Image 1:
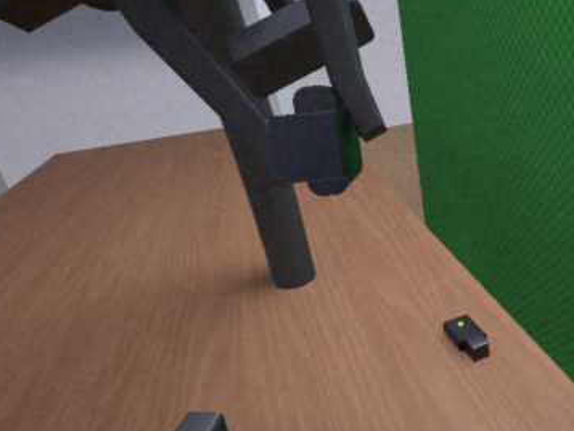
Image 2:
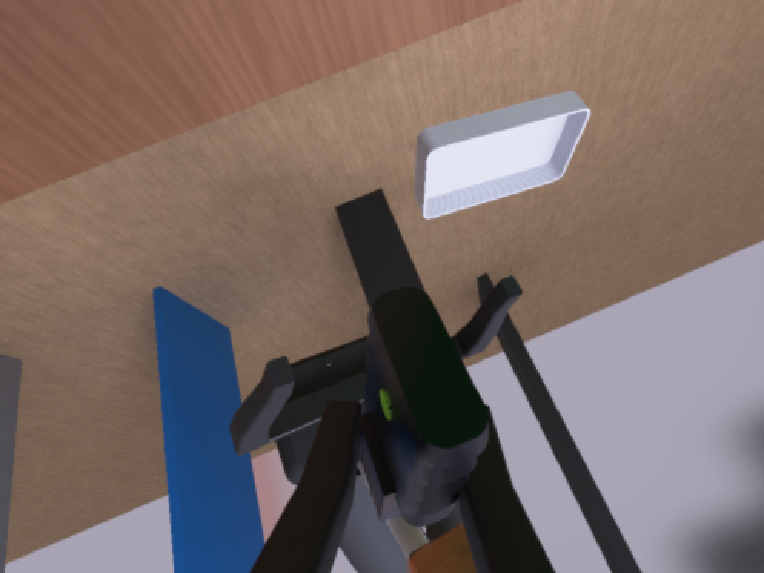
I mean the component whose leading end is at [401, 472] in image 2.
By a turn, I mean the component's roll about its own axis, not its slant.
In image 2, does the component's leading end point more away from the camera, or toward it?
Away
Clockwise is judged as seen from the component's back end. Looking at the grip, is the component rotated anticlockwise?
Yes
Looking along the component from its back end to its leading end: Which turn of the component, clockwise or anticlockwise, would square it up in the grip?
Clockwise
